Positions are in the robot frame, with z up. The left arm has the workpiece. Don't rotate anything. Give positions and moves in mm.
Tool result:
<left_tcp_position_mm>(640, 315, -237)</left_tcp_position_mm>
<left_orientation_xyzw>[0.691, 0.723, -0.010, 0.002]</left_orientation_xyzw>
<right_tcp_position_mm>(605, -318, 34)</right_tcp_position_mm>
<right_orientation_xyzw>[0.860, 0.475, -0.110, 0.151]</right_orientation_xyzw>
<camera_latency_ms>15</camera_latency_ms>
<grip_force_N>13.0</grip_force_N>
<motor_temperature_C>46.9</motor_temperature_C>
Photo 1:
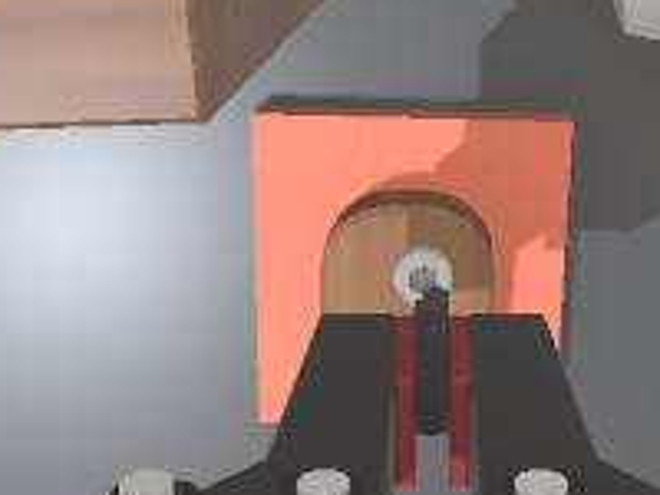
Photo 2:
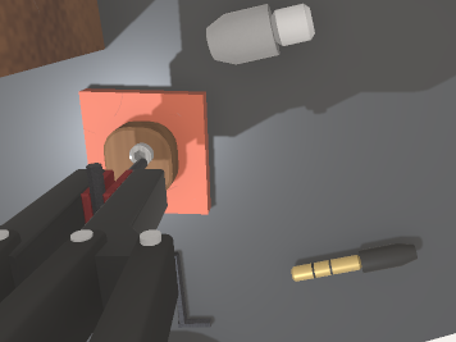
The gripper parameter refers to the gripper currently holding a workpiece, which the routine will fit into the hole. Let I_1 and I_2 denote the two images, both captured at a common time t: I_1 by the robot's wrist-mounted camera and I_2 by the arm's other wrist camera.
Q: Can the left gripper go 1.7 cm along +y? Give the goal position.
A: (640, 332, -237)
